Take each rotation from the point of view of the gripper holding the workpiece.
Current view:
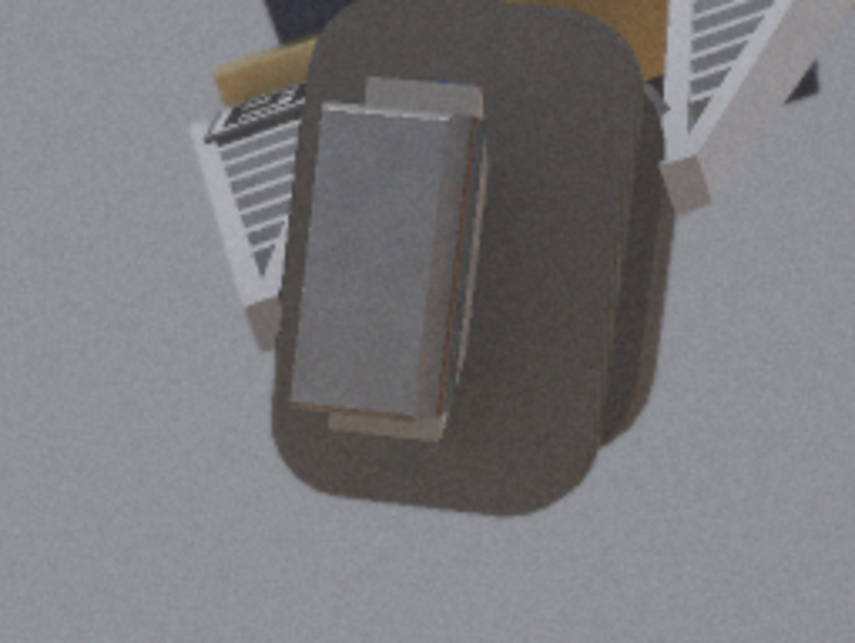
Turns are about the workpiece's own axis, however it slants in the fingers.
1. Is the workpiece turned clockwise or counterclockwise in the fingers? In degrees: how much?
Counterclockwise, 24°

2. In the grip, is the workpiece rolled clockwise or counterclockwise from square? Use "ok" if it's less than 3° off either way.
Counterclockwise
